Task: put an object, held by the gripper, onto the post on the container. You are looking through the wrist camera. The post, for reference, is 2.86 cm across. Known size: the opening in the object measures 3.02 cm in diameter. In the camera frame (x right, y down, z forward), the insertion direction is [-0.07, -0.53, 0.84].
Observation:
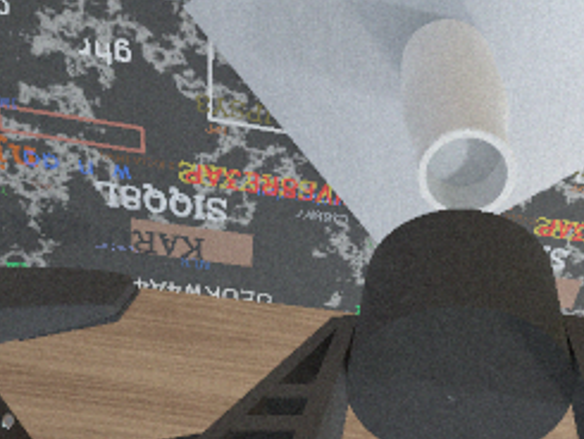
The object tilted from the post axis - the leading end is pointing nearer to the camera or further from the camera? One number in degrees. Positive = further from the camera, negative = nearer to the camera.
-2.6
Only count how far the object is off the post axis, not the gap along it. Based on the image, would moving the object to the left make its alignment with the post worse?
Yes
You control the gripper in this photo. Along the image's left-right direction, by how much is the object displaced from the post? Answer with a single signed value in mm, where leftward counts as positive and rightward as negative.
+5.1 mm
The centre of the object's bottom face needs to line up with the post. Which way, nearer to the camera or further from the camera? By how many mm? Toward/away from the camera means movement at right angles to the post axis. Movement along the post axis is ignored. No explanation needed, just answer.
Further, 12.9 mm
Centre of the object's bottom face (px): (460, 286)
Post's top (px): (466, 175)
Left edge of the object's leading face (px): (367, 295)
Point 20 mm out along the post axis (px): (472, 210)
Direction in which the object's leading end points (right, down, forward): [0.00, -0.58, 0.82]
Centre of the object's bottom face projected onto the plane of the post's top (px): (442, 136)
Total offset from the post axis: 13.9 mm
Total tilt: 5.1°
